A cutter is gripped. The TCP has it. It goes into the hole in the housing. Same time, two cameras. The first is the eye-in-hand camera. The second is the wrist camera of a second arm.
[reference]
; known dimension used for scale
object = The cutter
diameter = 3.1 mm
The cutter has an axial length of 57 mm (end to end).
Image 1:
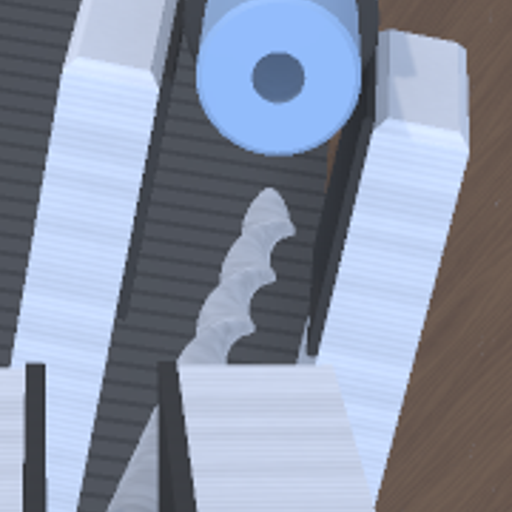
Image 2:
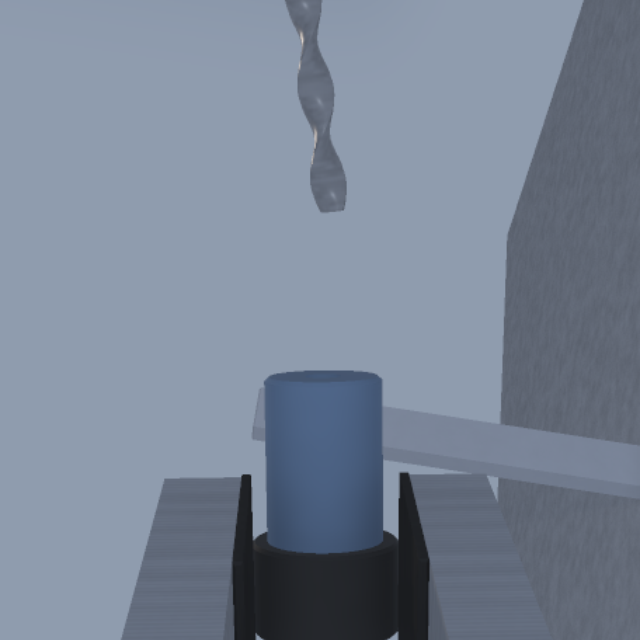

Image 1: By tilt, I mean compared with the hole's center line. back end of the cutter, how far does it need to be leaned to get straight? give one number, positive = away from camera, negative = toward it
-2°
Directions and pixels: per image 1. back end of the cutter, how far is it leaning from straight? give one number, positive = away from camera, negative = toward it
+2°
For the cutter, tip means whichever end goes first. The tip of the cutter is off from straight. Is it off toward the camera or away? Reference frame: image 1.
toward
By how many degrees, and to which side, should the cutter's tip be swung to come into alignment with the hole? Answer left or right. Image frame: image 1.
8 degrees, left
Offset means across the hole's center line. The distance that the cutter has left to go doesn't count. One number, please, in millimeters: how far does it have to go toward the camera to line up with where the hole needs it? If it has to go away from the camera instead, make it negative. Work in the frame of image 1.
+4.3 mm
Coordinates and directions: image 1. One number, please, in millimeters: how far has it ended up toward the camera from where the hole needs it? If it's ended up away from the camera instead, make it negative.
-4.3 mm
